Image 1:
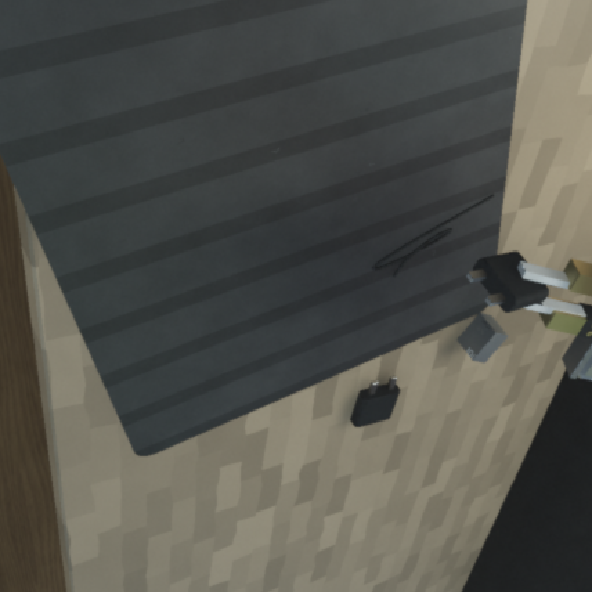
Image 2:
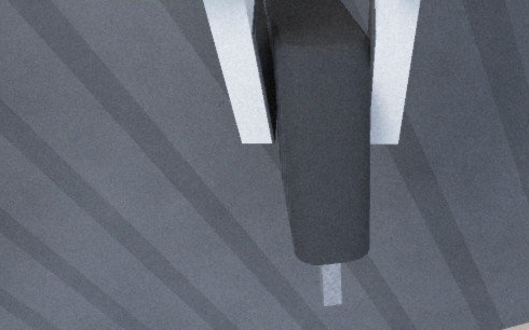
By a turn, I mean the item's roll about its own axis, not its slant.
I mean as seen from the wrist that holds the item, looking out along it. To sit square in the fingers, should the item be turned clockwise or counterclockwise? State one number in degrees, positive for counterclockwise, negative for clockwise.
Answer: -9.4
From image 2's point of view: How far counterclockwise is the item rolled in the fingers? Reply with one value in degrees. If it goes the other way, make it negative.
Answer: 9.4
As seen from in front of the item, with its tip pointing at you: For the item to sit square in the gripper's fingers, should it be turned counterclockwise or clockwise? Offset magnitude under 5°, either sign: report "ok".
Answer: Counterclockwise
